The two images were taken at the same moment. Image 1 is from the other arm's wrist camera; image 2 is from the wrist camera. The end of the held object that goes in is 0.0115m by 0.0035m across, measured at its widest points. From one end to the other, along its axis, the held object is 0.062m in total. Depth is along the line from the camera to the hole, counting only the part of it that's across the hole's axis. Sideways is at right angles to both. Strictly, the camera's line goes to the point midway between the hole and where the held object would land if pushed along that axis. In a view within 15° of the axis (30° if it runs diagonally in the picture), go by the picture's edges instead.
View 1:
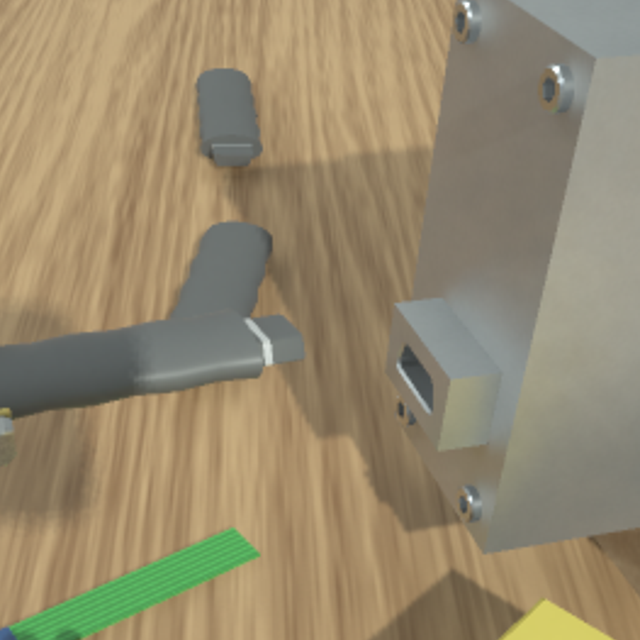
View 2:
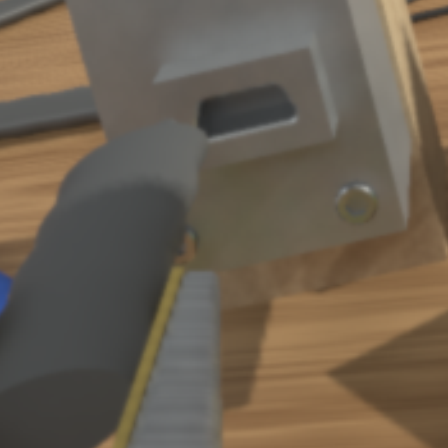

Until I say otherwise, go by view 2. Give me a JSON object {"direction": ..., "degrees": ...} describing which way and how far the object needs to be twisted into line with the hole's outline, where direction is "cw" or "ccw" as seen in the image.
{"direction": "cw", "degrees": 11}
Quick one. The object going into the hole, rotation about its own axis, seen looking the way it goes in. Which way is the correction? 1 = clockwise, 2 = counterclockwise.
1
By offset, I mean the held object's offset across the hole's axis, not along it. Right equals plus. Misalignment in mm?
-9.4 mm
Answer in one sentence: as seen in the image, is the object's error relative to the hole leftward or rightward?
Its error is leftward.
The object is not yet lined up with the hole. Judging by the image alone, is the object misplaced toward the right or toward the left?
Toward the left
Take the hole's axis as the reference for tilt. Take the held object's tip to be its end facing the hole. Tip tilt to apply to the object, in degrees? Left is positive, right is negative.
-3°
